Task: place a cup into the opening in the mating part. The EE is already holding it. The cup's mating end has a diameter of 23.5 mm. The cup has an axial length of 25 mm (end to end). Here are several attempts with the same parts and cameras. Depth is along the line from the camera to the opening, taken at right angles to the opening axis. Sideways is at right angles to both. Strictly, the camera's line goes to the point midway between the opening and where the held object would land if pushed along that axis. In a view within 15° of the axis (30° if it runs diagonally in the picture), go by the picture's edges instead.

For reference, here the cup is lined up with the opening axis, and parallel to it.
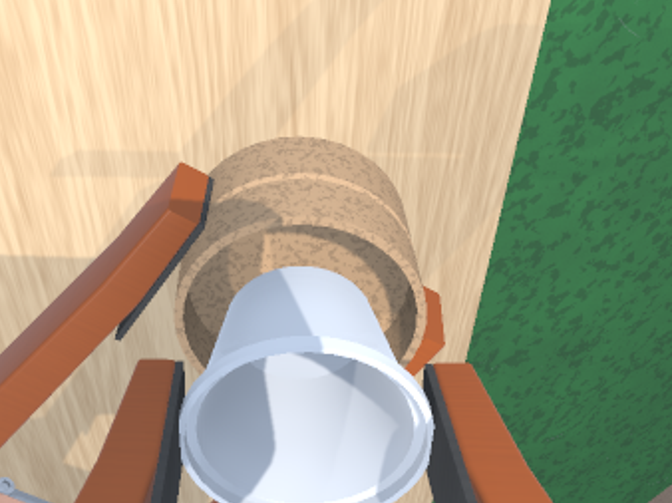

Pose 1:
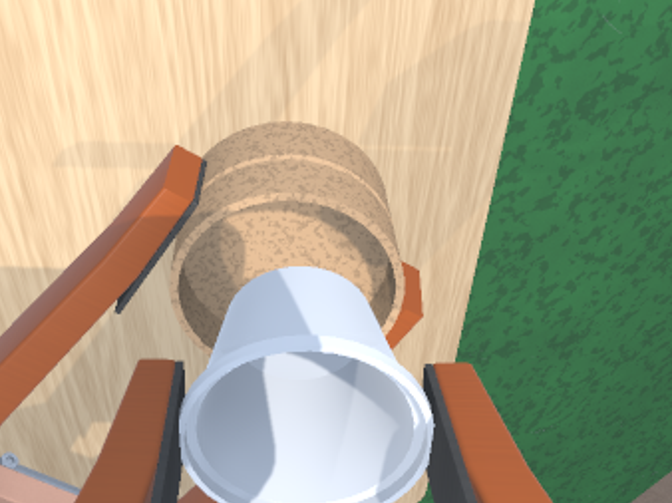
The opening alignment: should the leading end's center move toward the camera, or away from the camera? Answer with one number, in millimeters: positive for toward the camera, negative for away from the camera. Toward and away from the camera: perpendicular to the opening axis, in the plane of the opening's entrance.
-2.3
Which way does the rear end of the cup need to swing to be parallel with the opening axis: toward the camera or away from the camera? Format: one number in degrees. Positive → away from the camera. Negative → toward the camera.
0
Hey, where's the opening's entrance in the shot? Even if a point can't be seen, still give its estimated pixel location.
[285, 292]

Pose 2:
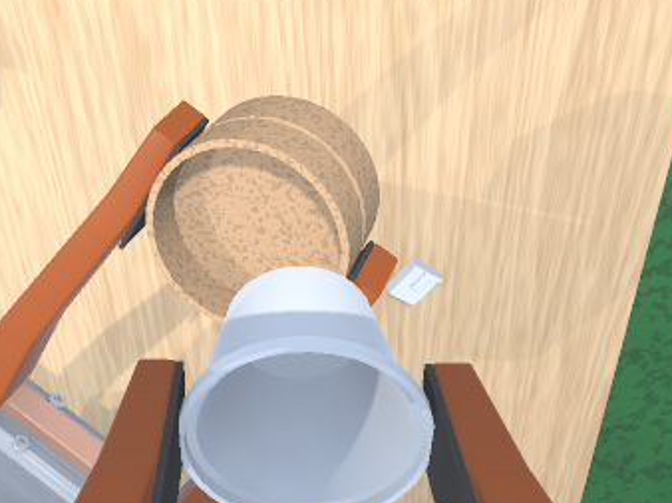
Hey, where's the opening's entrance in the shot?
[243, 240]

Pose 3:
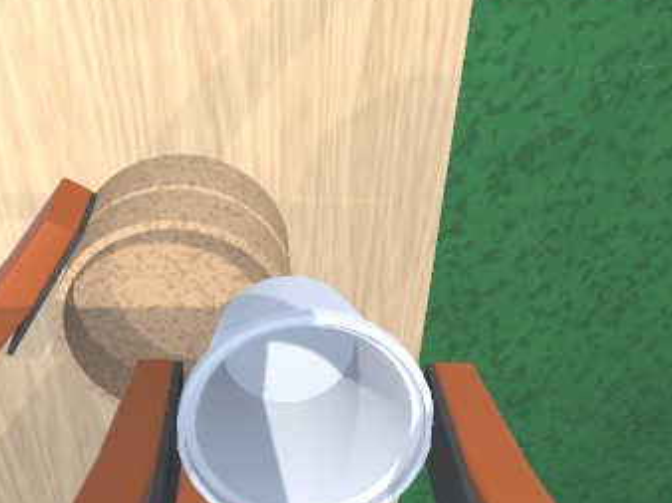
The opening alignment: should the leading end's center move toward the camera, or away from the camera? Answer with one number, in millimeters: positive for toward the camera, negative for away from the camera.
-0.3
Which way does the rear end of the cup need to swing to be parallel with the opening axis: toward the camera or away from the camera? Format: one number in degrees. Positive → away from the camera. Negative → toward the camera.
7
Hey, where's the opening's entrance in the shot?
[174, 327]

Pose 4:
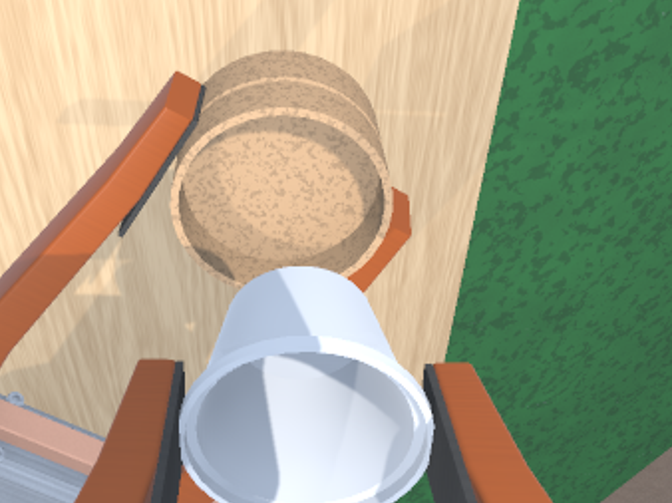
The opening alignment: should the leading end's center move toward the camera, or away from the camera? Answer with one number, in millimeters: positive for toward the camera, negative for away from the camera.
5.5
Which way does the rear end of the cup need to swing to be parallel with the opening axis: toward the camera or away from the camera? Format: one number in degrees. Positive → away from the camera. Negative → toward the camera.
0
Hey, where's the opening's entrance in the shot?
[280, 208]

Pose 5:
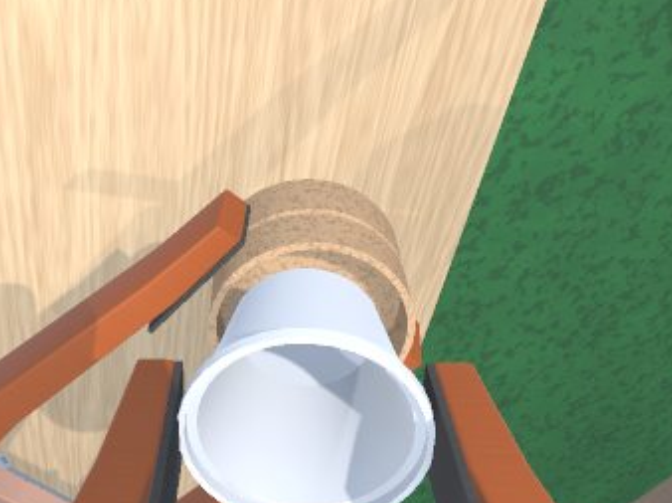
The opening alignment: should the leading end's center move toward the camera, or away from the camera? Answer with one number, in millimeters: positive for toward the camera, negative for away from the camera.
-19.5
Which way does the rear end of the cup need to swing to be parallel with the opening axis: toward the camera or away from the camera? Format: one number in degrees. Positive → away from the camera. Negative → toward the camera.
1
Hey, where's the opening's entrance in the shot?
[311, 330]

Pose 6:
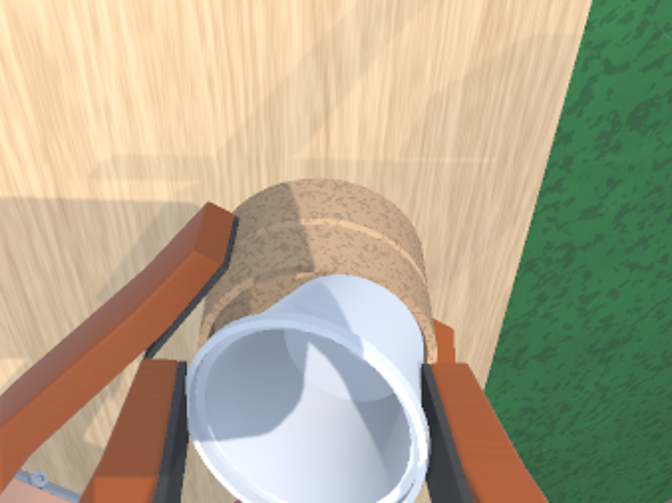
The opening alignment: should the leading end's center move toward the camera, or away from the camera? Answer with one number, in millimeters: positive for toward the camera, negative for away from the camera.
-8.2
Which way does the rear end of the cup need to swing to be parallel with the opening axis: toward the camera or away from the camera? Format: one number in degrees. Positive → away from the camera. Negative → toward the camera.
11
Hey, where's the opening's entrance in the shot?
[315, 358]

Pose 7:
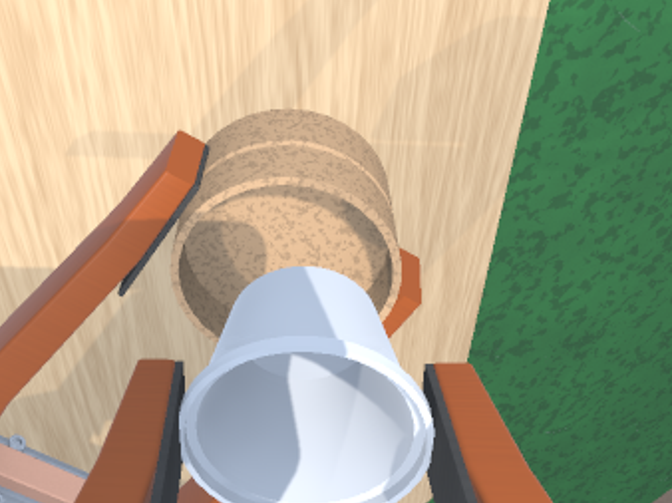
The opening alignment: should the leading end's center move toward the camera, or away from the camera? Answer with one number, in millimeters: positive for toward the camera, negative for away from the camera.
-1.4
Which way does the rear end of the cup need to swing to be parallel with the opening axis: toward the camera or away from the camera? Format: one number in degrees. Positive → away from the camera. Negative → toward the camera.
0
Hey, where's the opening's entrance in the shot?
[284, 276]
